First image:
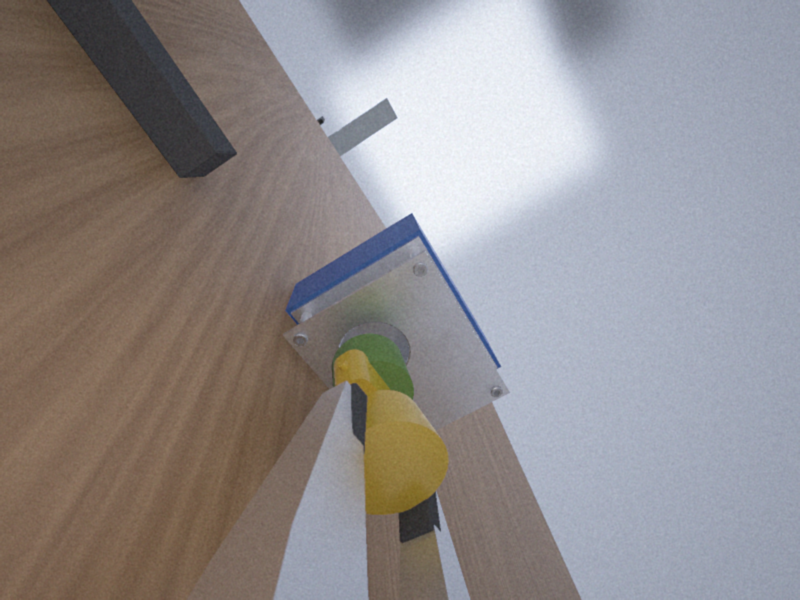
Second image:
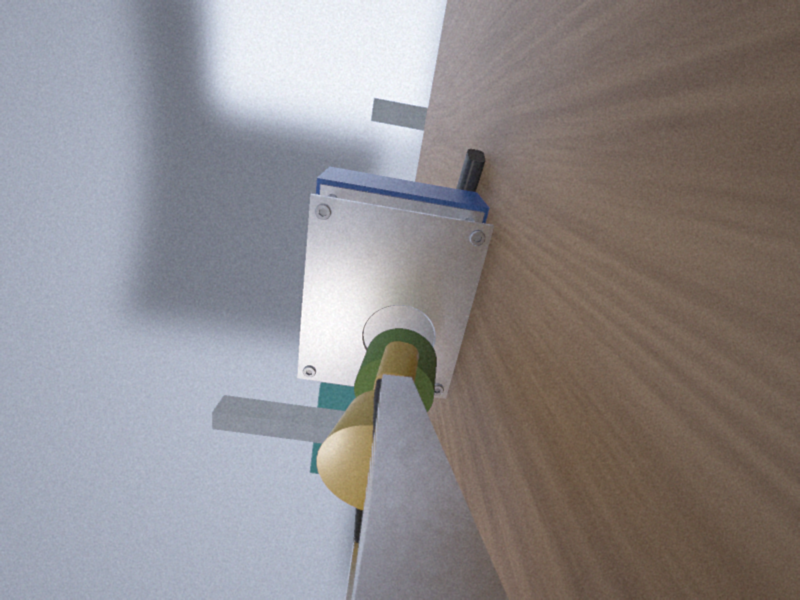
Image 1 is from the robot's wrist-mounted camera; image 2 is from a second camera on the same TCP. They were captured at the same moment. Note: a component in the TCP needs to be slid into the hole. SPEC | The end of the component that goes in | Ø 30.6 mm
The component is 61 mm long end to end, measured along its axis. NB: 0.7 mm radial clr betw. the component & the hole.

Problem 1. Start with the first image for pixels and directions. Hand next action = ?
Swing the component's back end 6° left and 4° away from the camera, pivoting on its leading end. Shift the component 3.4 mm right and 1.8 mm away from the camera. Then push it straight in.
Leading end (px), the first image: (367, 363)
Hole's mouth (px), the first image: (374, 353)
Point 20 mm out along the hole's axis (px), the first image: (375, 380)
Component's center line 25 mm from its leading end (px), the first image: (374, 397)
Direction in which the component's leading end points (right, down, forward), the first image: [-0.19, -0.36, 0.91]
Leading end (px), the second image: (401, 357)
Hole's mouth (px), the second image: (398, 337)
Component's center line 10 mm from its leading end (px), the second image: (398, 371)
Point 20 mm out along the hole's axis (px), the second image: (398, 363)
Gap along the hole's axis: 10.5 mm
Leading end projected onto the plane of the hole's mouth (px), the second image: (401, 344)
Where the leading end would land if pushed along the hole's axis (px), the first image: (367, 350)

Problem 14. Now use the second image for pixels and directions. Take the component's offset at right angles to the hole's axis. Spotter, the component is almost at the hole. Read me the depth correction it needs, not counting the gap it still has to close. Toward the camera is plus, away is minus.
+3.5 mm
